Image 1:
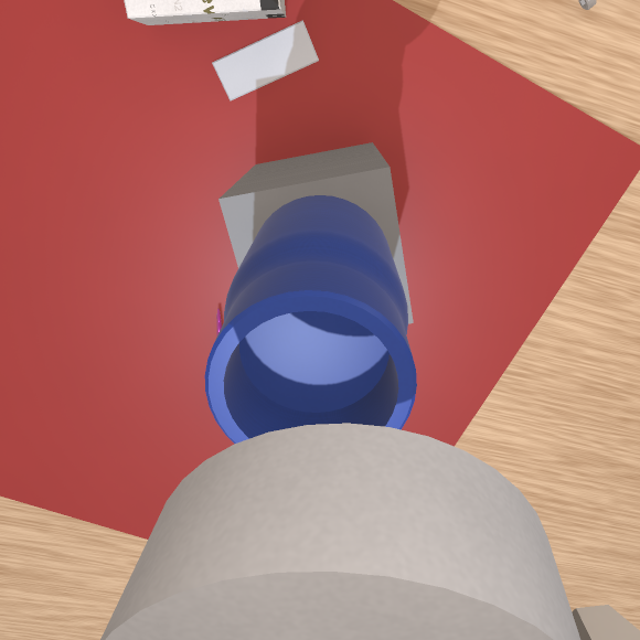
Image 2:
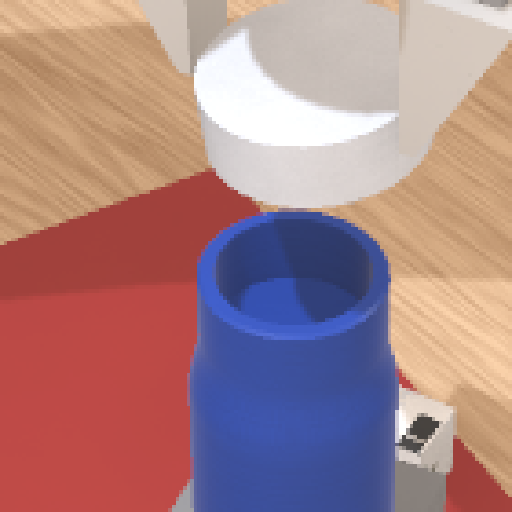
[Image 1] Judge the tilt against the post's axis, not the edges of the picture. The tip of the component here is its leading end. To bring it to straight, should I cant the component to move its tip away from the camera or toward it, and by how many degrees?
Tip away from the camera, 4.7°

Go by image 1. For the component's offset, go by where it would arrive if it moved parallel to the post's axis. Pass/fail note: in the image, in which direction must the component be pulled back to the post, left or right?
Left

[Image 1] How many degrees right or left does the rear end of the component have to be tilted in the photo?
4.9° right.

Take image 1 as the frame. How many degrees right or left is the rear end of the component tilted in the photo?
4.9° left.
